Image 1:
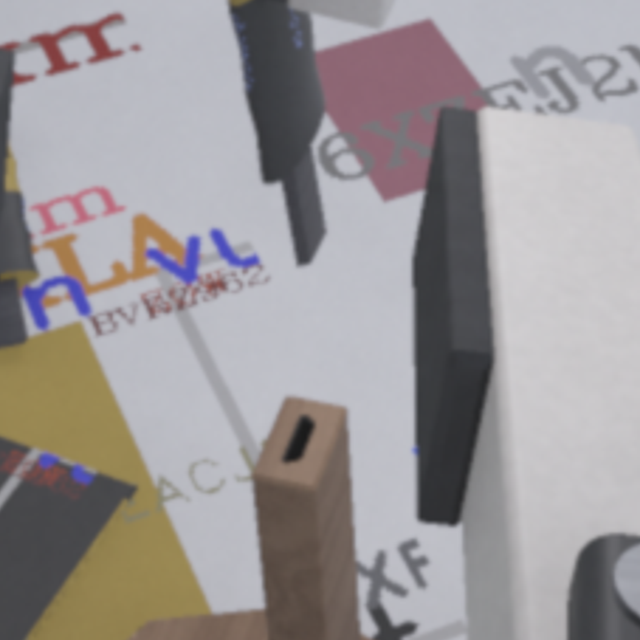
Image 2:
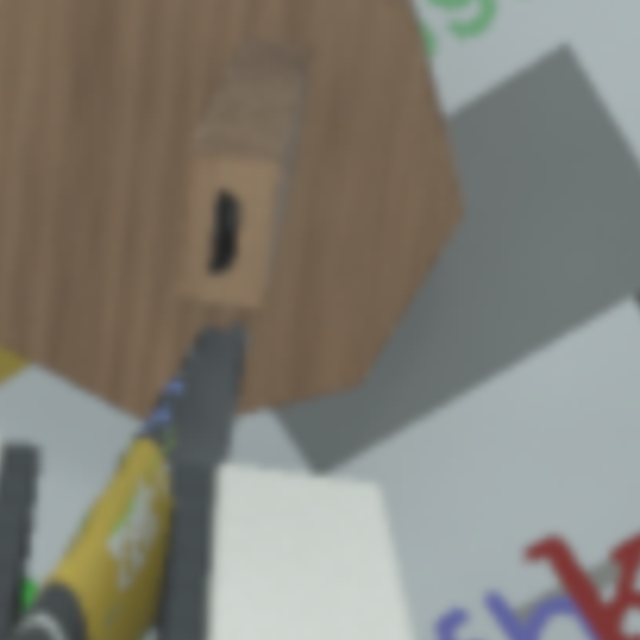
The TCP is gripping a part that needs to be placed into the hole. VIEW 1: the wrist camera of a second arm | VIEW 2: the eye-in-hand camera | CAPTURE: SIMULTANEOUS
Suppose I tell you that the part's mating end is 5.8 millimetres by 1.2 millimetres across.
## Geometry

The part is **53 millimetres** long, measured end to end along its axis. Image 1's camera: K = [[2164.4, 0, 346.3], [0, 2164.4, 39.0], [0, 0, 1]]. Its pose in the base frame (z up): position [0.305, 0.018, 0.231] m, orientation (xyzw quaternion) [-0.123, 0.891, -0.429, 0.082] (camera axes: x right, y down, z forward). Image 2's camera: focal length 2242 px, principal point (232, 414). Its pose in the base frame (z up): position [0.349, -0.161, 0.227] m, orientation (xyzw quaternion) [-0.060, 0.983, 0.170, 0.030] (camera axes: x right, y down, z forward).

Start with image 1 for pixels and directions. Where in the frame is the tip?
(313, 247)

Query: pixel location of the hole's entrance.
(299, 439)

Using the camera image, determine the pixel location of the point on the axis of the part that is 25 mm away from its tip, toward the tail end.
(274, 29)

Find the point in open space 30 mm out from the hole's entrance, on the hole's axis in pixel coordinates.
(282, 219)

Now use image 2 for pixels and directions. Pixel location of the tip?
(236, 362)

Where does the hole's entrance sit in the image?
(225, 233)

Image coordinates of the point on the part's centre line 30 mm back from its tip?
(138, 541)

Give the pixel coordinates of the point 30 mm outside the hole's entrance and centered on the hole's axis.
(185, 357)

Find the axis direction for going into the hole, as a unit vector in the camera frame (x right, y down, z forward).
[0.08, -0.33, 0.94]

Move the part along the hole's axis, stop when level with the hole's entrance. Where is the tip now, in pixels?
(265, 247)

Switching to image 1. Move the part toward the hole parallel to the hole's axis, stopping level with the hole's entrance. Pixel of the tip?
(327, 450)

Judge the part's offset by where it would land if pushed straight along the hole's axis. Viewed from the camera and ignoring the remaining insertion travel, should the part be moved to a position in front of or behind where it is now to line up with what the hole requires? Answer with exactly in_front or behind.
behind

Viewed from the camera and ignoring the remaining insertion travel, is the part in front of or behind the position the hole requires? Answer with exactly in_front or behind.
in_front

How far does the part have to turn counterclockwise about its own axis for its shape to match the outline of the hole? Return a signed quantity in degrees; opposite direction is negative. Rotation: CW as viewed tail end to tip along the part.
2

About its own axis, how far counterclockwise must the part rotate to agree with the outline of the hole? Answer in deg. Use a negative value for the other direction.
2

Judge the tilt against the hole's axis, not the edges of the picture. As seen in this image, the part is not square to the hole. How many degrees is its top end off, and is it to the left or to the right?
5 degrees, to the left

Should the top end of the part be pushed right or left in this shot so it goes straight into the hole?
Right.

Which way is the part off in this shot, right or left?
It's off to the right.

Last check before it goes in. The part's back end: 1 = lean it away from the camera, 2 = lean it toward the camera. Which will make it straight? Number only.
2

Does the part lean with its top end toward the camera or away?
away

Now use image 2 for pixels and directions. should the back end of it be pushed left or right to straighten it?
right
